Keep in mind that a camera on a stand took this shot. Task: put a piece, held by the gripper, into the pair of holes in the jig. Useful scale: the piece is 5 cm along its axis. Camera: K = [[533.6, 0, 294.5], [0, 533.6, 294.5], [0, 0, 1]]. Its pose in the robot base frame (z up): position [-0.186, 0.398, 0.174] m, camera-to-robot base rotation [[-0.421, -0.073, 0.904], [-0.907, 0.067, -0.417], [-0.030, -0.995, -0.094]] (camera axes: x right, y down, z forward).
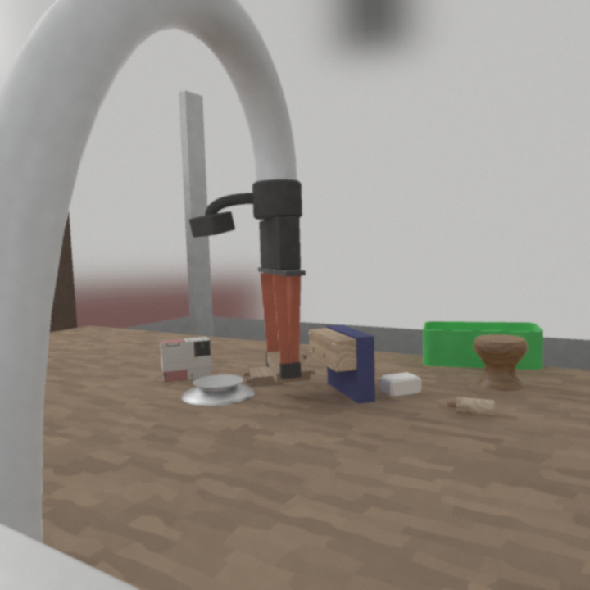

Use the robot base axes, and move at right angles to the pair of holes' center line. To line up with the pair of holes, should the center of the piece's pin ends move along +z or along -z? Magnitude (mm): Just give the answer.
+z, 13.0 mm
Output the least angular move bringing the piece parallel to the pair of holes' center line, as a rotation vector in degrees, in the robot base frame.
[0, 0, 3]
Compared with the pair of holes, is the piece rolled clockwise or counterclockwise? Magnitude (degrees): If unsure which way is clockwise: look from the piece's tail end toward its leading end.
Clockwise, 16°
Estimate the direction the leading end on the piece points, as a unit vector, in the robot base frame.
[-0.19, -0.98, 0.00]
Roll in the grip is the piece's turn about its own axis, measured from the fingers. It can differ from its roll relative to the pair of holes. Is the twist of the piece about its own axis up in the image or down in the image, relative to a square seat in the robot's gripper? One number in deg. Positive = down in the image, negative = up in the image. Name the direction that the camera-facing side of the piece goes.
16
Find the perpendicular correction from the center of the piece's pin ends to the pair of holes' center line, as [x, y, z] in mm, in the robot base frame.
[1.0, -0.1, 13.0]
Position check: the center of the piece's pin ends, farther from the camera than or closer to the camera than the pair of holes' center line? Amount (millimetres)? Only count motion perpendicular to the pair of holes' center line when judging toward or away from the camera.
Hard to tell from this view: somewhere between 7.0 mm closer and 10.0 mm farther. I'd look again from closer, or from another side.
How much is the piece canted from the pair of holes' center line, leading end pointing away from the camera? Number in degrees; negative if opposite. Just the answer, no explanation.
-3
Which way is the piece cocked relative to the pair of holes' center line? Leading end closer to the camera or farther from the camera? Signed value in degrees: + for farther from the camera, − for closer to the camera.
-3
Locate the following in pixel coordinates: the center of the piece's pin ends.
(310, 364)
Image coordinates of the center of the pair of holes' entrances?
(318, 352)
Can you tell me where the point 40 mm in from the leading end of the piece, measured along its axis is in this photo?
(279, 366)
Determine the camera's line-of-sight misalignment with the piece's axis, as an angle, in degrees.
75°
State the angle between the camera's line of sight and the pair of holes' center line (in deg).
71°
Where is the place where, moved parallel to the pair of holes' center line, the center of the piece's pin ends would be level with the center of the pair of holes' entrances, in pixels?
(319, 363)
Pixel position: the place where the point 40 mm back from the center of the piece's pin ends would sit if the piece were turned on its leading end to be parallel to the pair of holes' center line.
(279, 367)
